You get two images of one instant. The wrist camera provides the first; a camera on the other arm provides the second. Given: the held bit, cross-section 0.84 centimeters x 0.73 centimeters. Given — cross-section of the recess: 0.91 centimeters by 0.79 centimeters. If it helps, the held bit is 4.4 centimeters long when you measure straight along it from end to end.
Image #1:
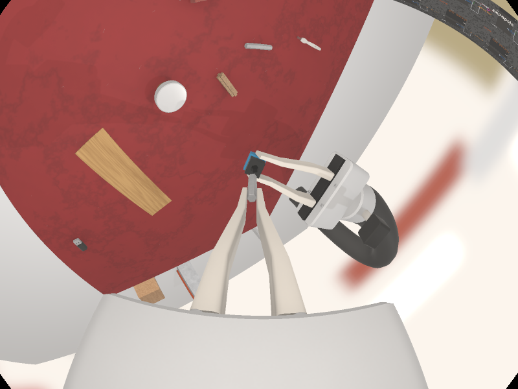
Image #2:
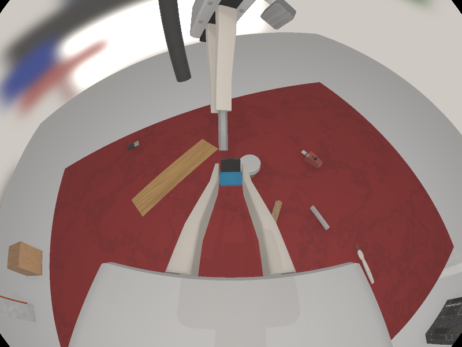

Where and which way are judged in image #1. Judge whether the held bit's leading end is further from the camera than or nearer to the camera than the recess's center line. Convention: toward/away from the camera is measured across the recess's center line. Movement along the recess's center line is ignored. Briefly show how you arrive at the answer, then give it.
Image #1: leading end at (252, 177), recess at (254, 169)
Image #2: leading end at (223, 150), recess at (230, 158)
Let g be the gap along the axis, d the offset away from image #1's camera, and s the offset to the right in image #1
s ≈ -1.9 mm
In image #1 it looks 8.0 mm out along the axis: 0.35 g + 0.94 d + 0.01 s = 8.0
In image #2 it looks 7.6 mm out along the axis: 1.0 g - 0.03 d - 0.07 s = 7.6
Solving: g = 7.6 mm, d = 5.7 mm
Final answer: Further
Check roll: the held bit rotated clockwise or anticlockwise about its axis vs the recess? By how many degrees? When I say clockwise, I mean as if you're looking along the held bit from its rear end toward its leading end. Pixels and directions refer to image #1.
Hard to tell from this view: somewhere between 6° clockwise and 23° anticlockwise. I'd look again from closer, or from another side.
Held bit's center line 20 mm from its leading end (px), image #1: (252, 185)
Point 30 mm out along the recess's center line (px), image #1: (254, 181)
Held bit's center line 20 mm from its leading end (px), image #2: (222, 128)
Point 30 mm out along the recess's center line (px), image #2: (229, 126)
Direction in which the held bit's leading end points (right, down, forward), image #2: [0.02, 0.99, 0.15]
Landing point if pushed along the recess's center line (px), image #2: (223, 158)
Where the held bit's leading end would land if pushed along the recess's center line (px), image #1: (252, 174)
